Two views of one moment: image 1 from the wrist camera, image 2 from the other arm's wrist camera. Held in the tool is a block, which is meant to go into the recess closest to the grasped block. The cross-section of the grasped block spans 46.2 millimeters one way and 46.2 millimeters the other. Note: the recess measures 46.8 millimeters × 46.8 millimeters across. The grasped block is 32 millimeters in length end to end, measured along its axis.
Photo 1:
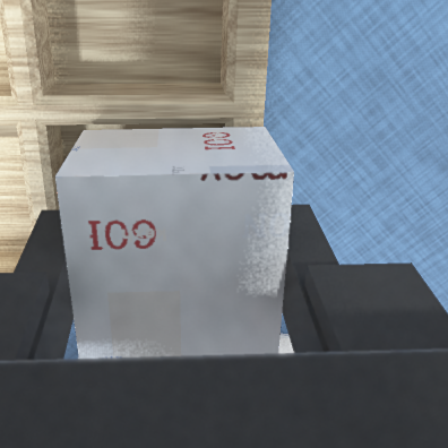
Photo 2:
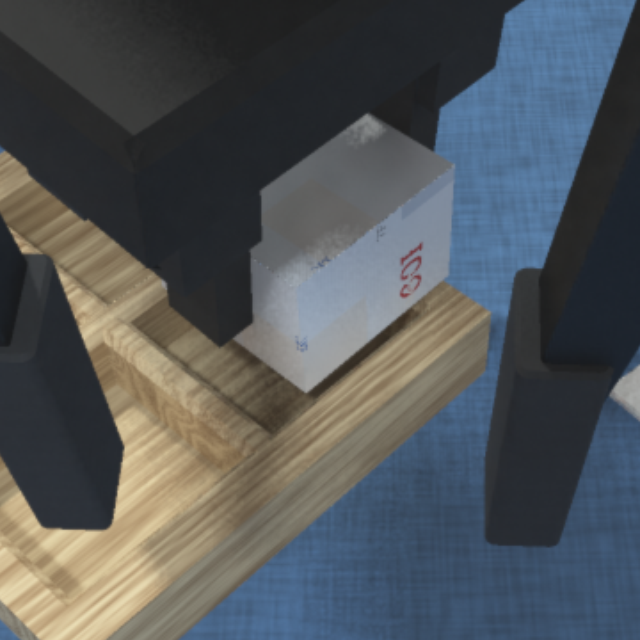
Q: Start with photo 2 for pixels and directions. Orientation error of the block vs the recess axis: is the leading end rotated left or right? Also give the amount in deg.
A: 0°
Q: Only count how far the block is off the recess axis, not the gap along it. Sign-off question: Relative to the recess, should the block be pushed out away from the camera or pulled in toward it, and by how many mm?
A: In toward the camera, 6.8 mm
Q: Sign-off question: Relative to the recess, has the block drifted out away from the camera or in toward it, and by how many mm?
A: Out away from the camera, 6.8 mm
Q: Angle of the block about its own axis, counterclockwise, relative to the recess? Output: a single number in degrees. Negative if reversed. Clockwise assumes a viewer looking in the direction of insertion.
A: 1
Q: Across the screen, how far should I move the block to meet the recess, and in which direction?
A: 7.8 mm to the left
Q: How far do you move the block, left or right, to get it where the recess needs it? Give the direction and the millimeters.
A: 7.8 mm left
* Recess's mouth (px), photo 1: (138, 208)
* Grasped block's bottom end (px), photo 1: (176, 210)
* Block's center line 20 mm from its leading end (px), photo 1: (176, 246)
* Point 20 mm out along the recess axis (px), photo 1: (133, 244)
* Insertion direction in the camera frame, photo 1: [-0.02, -0.40, 0.92]
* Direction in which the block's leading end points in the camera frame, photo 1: [-0.02, -0.40, 0.92]
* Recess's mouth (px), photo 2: (274, 312)
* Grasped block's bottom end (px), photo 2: (305, 281)
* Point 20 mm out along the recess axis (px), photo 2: (266, 247)
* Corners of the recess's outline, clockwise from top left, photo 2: (128, 316), (276, 209), (420, 307), (271, 429)
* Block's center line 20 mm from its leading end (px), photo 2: (299, 215)
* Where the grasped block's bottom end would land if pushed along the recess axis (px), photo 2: (306, 286)
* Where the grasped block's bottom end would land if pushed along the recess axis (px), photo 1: (176, 207)
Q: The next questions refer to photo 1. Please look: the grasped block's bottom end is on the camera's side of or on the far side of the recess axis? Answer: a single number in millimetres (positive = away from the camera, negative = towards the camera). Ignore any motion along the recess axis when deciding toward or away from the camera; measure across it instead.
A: -1.1
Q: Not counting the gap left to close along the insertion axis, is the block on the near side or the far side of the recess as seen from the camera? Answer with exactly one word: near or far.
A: near
